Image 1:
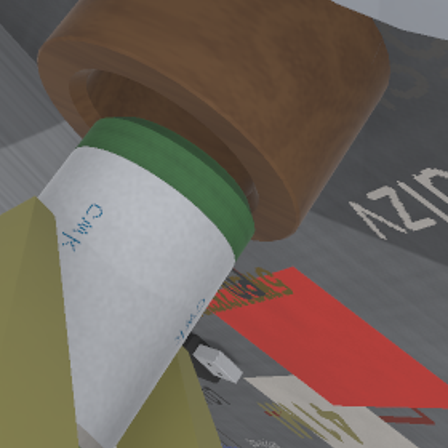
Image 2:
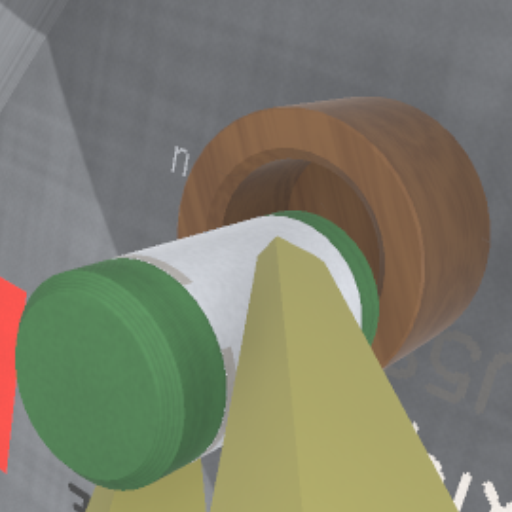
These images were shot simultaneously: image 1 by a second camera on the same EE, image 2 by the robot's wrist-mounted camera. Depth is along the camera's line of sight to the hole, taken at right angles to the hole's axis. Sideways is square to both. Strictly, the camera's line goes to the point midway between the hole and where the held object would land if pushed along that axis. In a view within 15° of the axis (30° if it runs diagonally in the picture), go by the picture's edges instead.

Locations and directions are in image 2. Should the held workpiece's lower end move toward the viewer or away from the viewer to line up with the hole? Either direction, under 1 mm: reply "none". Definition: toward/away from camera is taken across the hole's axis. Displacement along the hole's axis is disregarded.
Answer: Away

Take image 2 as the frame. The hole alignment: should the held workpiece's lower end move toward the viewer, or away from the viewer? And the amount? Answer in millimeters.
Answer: 2.5 mm away

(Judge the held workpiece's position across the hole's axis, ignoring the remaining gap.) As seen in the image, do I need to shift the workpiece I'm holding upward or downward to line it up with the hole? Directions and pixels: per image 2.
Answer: upward

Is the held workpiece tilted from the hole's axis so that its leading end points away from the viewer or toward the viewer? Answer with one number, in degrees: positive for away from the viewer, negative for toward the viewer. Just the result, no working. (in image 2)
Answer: 0.0
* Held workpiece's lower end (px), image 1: [179, 169]
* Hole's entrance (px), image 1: [159, 145]
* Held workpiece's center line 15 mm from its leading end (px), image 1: [117, 256]
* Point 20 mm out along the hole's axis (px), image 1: [80, 255]
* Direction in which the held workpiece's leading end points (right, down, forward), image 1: [0.58, -0.74, 0.34]
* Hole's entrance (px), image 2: [290, 254]
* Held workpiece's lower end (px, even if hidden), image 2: [306, 295]
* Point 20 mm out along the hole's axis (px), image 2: [210, 281]
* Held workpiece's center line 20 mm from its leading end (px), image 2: [226, 329]
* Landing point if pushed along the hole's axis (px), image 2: [318, 290]
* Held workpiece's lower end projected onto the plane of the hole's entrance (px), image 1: [192, 150]
